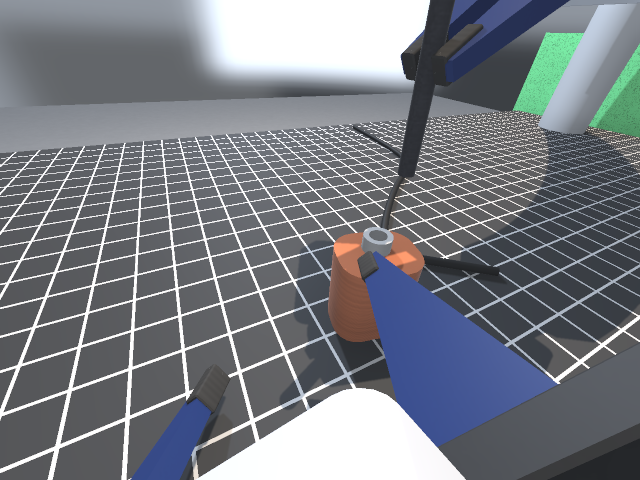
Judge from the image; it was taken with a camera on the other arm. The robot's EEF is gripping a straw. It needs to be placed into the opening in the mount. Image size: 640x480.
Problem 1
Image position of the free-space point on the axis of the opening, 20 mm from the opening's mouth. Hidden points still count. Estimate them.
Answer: [386, 196]
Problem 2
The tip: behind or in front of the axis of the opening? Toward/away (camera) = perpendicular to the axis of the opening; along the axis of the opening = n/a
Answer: Behind
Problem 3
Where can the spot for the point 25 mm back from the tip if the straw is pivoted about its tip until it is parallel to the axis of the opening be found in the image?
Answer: [421, 109]
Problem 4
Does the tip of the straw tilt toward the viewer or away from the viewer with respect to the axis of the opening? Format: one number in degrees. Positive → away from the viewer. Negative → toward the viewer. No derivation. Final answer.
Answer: +1
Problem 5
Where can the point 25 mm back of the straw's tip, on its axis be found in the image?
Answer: [419, 109]
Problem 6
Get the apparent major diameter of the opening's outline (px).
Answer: 19
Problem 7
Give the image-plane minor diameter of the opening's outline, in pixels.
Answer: 10
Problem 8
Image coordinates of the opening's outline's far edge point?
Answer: [379, 230]
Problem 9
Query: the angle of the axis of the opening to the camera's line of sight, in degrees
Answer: 56
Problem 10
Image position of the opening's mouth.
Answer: [378, 235]
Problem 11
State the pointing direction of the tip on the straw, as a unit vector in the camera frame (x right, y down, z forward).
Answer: [-0.01, 0.79, 0.61]
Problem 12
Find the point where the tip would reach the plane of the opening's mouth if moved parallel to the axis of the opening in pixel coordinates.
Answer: [392, 226]
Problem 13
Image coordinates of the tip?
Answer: [405, 174]
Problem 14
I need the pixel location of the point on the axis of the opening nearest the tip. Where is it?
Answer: [390, 180]
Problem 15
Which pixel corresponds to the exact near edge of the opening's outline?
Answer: [377, 240]
